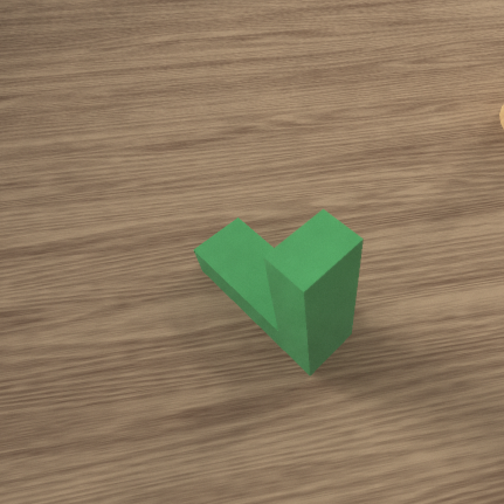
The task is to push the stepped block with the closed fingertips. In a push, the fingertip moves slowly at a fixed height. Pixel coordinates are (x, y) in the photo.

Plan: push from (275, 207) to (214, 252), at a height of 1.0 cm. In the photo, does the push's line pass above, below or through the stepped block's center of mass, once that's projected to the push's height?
Above it

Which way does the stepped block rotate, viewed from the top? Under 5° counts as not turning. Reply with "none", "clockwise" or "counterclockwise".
counterclockwise
